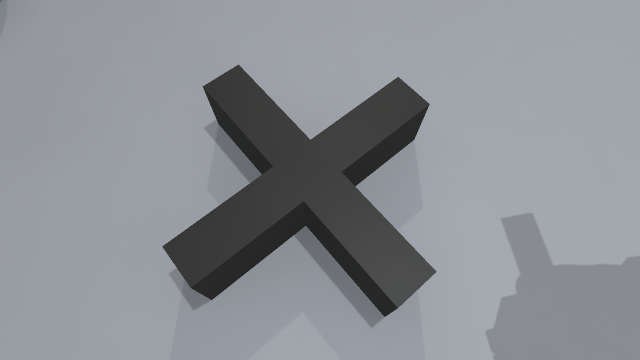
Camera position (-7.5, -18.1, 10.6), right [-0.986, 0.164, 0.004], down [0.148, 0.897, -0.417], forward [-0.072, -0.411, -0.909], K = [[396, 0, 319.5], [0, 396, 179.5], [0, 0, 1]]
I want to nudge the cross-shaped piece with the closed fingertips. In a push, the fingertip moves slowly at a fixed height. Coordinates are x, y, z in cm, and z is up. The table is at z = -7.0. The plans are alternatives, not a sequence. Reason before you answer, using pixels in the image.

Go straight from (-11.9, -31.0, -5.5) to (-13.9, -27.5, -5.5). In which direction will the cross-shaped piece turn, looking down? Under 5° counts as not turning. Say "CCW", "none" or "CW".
Center of mass: (308, 184)
Path: (362, 72) to (419, 124)
Looking along the push, its line passes 6.1 cm left of the center of mass.
Pushing on the left turns it clockwise.
Answer: CW

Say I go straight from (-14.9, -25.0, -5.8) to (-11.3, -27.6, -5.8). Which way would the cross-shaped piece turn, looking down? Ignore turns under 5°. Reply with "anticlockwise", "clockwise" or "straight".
Center of mass: (308, 184)
Path: (453, 170) to (364, 133)
Looking along the push, its line passes 3.8 cm right of the center of mass.
Pushing on the right turns it counterclockwise.
Answer: anticlockwise
